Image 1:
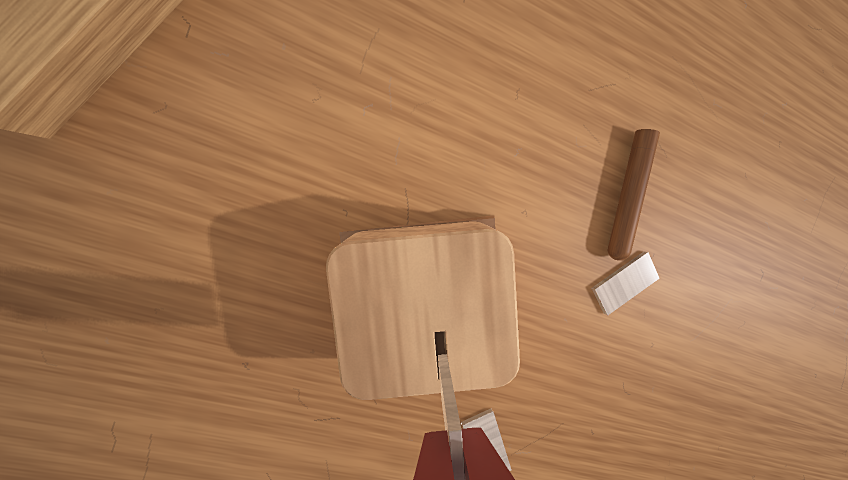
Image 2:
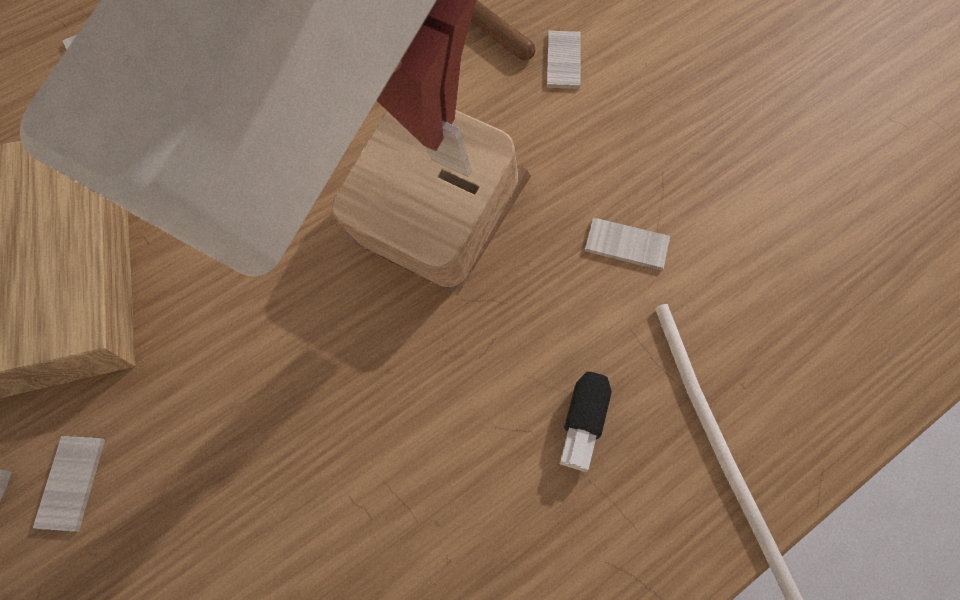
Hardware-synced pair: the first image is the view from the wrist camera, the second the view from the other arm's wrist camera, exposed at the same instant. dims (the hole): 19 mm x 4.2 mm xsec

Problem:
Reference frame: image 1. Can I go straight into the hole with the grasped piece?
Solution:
Yes. It's lined up and straight, so guide it straight in.
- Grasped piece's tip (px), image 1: (444, 379)
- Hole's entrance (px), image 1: (441, 355)
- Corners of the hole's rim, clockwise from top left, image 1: (434, 332), (445, 331), (449, 378), (438, 379)
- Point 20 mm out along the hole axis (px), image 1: (446, 383)
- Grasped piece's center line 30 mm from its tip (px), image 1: (454, 441)
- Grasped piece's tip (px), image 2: (451, 165)
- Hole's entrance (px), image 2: (458, 181)
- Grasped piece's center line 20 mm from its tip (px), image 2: (443, 144)
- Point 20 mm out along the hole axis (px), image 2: (451, 162)
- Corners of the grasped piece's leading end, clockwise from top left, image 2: (434, 154), (472, 171), (468, 177), (431, 160)
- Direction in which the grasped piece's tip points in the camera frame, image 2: [0.11, 0.22, 0.97]
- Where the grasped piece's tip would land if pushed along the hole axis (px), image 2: (457, 182)
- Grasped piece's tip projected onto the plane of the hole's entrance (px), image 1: (440, 355)
